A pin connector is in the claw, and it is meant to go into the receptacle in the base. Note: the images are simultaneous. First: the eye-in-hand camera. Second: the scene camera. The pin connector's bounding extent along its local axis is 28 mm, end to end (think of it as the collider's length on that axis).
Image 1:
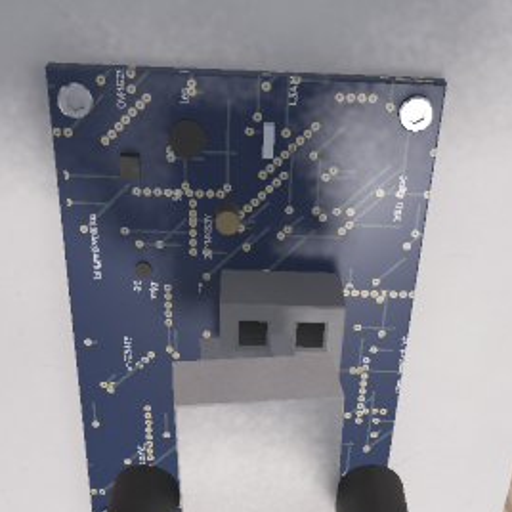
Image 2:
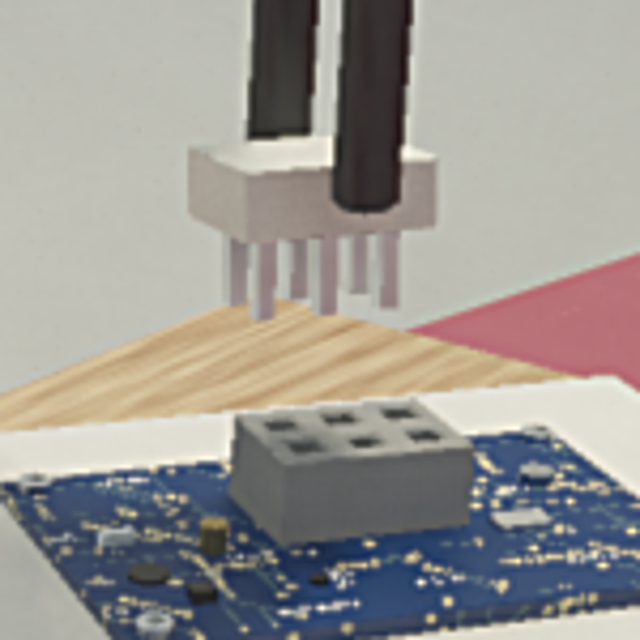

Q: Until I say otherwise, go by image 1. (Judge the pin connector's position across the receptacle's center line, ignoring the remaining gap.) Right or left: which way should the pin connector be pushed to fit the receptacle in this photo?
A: It should be pushed to the right.

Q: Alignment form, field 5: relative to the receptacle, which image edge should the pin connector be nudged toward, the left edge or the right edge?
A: Right edge

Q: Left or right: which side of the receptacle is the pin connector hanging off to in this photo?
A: left

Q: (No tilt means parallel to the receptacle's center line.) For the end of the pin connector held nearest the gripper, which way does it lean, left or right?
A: right

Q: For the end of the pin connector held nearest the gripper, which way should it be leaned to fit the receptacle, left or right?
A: left

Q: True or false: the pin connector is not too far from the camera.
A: True

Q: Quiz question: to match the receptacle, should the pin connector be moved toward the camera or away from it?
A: Away from it

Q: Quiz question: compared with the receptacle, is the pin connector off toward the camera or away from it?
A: Toward it

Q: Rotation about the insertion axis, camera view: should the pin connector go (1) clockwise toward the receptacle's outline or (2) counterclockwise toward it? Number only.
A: 1

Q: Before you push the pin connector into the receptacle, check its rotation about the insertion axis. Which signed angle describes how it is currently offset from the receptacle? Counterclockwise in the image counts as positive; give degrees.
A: +2°
